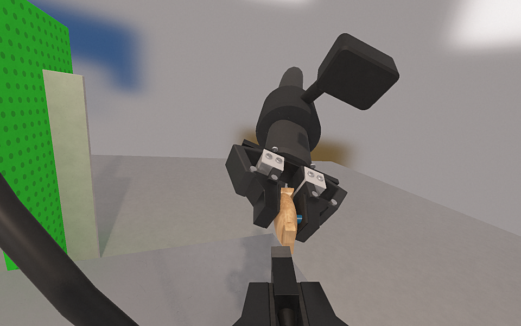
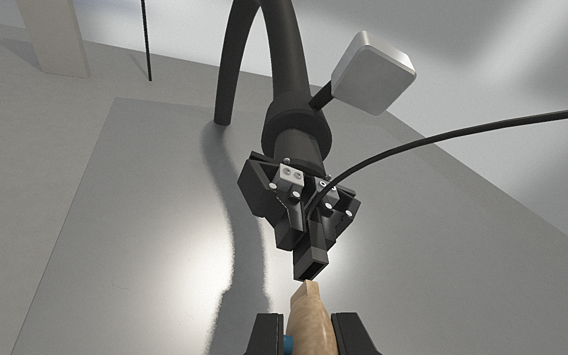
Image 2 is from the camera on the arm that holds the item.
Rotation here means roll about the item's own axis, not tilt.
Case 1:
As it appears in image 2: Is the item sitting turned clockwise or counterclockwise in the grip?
Clockwise
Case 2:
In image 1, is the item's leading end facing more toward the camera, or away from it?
Toward
